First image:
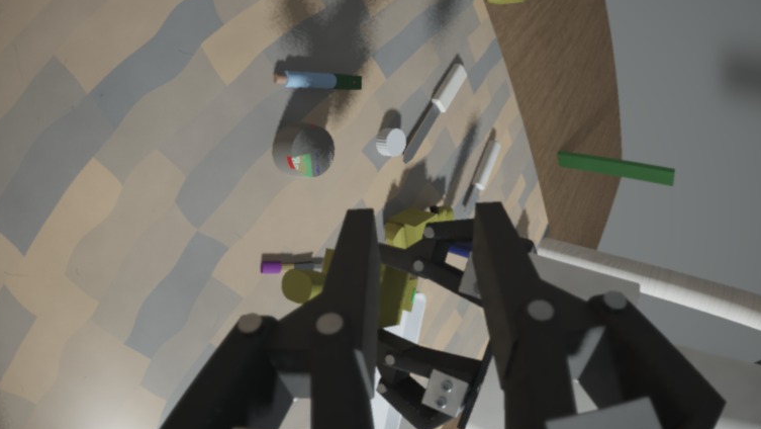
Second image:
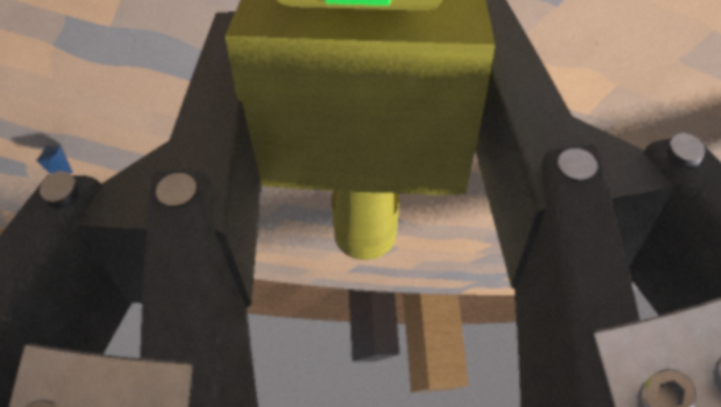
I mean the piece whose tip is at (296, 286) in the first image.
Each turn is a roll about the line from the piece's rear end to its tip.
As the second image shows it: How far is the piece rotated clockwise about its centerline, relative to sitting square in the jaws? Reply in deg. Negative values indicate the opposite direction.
6
